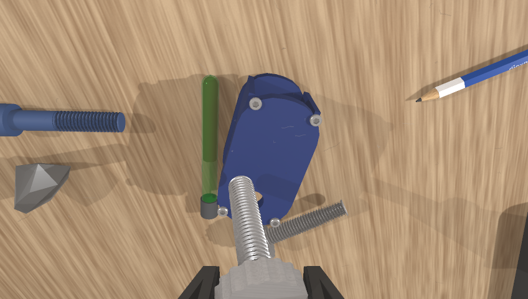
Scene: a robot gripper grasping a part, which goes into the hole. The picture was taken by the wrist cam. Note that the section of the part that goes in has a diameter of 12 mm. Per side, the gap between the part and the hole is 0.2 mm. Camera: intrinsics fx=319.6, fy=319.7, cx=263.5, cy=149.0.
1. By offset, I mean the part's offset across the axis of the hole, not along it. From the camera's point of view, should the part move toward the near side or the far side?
Toward the far side.

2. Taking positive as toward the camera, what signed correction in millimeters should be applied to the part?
-16.2 mm

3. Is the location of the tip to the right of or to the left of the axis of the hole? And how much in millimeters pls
5.7 mm left

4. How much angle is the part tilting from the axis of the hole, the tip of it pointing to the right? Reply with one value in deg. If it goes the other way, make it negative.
-7

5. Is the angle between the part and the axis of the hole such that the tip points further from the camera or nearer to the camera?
Nearer

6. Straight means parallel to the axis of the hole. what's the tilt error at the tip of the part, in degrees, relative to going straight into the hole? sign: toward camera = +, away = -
+2°

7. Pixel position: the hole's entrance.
[252, 200]

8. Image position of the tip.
[240, 185]

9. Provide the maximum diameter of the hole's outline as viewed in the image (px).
23

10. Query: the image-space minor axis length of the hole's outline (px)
19

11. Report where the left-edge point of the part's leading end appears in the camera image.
[228, 186]

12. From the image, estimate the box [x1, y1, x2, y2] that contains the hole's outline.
[240, 191, 263, 210]

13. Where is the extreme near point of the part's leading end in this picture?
[240, 175]

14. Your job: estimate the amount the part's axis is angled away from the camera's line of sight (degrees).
36

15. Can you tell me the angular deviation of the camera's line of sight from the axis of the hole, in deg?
36

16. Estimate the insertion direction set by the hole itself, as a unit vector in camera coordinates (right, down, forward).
[-0.05, -0.45, 0.89]

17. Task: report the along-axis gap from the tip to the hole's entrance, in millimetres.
10.1

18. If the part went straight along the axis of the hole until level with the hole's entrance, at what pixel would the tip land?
[241, 174]
